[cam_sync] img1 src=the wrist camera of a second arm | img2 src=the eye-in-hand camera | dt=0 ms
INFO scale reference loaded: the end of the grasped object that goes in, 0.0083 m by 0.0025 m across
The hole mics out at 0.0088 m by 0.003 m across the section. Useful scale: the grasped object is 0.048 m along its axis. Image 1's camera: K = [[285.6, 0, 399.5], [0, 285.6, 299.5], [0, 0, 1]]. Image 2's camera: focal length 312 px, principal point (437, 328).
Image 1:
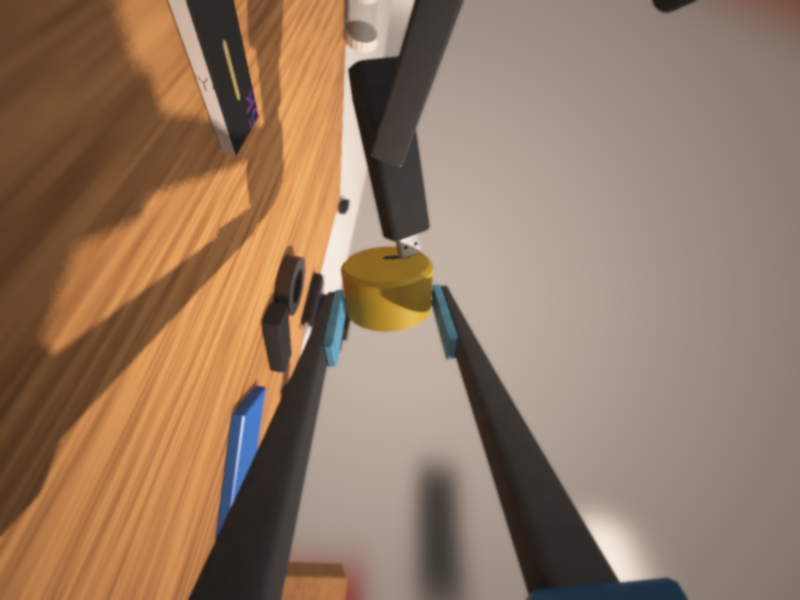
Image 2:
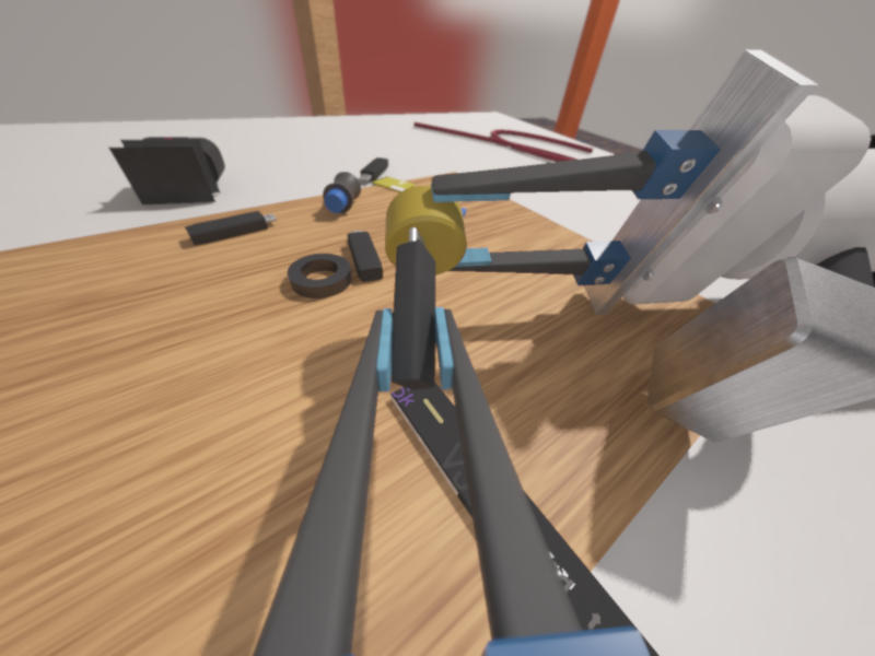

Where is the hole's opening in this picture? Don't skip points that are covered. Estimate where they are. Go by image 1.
(396, 257)
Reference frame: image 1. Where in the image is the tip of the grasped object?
(410, 254)
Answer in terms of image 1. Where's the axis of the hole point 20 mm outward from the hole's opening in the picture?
(394, 191)
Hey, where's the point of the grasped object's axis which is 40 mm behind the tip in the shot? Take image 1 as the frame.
(383, 104)
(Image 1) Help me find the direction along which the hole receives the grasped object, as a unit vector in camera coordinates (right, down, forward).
[0.03, 0.85, 0.53]
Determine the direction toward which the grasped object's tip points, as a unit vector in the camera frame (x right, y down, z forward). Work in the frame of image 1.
[0.19, 0.85, 0.48]
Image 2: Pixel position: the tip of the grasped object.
(417, 235)
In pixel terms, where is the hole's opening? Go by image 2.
(417, 244)
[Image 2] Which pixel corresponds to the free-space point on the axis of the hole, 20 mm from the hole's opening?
(418, 291)
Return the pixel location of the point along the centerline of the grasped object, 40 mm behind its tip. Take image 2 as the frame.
(414, 354)
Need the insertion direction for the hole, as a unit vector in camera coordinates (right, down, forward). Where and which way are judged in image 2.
[-0.06, -0.85, 0.52]
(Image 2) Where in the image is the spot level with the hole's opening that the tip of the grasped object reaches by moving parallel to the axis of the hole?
(417, 234)
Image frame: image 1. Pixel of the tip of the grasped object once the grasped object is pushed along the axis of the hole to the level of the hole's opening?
(410, 256)
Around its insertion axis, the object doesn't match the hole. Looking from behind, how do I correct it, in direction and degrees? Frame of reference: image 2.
Clockwise by 26°
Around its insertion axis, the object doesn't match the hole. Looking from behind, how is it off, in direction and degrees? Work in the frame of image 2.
Counter-clockwise by 26°
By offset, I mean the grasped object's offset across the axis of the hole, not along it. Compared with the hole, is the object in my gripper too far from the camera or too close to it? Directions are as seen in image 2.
It's too close to the camera.
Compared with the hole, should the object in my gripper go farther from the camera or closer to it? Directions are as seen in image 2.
It should go farther from the camera.
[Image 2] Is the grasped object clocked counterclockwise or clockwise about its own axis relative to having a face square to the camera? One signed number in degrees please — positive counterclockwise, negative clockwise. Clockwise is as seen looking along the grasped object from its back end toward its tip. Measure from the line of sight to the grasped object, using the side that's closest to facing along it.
27
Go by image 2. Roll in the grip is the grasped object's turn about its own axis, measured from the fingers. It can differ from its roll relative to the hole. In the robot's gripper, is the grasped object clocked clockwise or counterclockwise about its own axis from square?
counterclockwise
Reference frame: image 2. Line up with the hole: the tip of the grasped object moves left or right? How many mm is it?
0 mm
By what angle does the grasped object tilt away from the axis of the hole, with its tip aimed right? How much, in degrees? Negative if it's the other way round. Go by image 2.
3
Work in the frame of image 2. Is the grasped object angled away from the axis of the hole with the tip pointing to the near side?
yes
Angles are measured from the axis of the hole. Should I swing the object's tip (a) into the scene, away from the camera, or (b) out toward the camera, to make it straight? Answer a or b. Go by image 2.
a
